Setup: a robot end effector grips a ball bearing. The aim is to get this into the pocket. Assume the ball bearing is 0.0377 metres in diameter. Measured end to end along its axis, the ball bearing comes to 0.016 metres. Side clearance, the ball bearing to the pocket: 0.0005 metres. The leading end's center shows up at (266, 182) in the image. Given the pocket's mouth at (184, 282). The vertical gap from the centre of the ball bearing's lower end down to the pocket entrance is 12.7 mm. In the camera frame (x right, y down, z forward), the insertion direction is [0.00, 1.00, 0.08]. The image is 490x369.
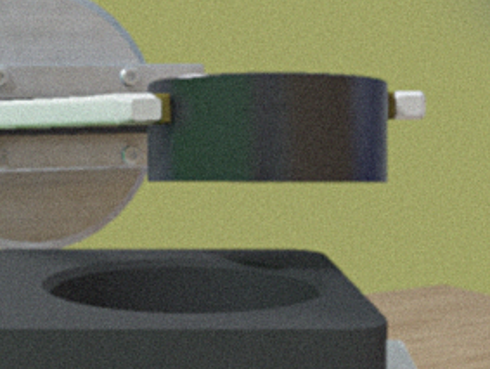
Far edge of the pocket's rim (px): (189, 259)
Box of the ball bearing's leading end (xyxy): [148, 181, 387, 182]
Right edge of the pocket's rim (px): (319, 284)
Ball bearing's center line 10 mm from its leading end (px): (266, 119)
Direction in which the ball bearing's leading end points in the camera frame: [0.00, 1.00, -0.02]
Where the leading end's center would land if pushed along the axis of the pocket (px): (265, 262)
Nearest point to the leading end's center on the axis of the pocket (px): (184, 194)
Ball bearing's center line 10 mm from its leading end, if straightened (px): (266, 119)
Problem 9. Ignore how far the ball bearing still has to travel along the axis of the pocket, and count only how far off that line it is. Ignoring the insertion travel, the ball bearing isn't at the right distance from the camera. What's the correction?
Bring it closer to the camera.
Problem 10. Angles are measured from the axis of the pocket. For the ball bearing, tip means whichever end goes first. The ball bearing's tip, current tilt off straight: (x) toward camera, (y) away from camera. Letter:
x
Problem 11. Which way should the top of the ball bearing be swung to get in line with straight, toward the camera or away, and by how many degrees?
Toward the camera, 6°
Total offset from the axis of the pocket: 21.6 mm
